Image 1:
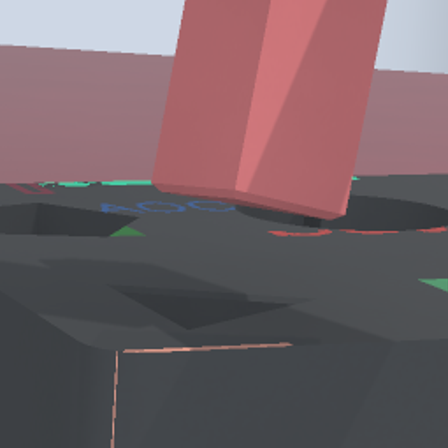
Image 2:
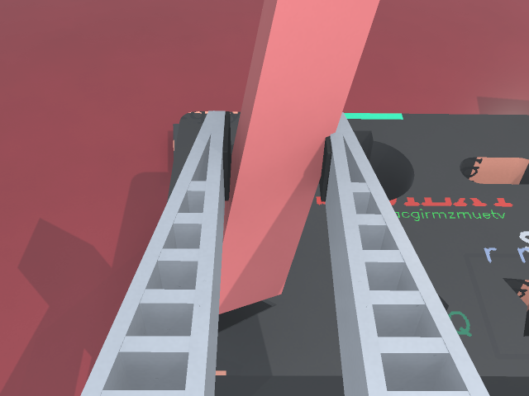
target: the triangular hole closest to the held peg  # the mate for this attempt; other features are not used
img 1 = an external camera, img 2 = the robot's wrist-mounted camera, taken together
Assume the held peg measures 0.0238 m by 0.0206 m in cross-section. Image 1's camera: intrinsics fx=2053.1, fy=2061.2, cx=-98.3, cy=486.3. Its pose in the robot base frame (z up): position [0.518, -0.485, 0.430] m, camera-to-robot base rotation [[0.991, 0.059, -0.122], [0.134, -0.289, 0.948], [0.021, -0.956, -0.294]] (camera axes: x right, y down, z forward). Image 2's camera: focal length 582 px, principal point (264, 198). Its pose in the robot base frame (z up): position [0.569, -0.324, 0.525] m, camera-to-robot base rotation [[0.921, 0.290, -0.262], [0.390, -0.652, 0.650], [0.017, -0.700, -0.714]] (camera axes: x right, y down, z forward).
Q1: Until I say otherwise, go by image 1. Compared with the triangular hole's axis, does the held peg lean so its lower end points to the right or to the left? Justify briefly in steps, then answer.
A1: Lower end at (241, 203)
20 mm back along its center line: (274, 33)
If it were straight, that would be at (253, 31)
The difference has a component of 21.0 px to the right
At about 8.67 px/mm, that's 21.0 / 8.67 = 2.4 mm
Its rear end leans asin(2.4 / 20) = 7° that way, so its lower end points to the left
Answer: Left

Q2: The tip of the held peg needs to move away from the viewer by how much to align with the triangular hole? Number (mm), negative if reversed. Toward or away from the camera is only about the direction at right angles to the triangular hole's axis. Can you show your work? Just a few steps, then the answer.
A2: Image 1: lower end at (241, 203), triangular hole at (203, 303)
Image 2: lower end at (232, 290), triangular hole at (225, 304)
Let g be the gap along the axis, d the offset away from image 1's camera, and s the offset to the right in image 1
s ≈ 3.8 mm
In image 1 it looks 12.0 mm out along the axis: 0.98 g + 0.2 d = 12.0
In image 2 it looks 3.8 mm out along the axis: 0.56 g + 0.72 d - 0.41 s = 3.8
Solving: g = 12.8 mm, d = -2.5 mm
Answer: 2.5

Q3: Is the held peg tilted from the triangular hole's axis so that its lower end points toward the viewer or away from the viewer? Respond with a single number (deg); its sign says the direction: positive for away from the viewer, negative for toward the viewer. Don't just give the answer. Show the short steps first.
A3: If it were straight, the held peg would be seen about 81° from end-on
It's seen about 92° from end-on
Its rear end leans 92 - 81 = 11° away from the viewer, so its lower end points toward the viewer
Answer: -11
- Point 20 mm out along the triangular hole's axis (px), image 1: (213, 138)
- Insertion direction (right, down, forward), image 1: [-0.02, 0.96, 0.29]
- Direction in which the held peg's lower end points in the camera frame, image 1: [-0.17, 0.98, 0.13]
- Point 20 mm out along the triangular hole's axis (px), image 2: (223, 262)
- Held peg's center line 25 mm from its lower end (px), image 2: (249, 223)
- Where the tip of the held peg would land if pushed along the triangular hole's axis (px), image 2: (233, 315)
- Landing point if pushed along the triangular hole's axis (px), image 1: (234, 309)
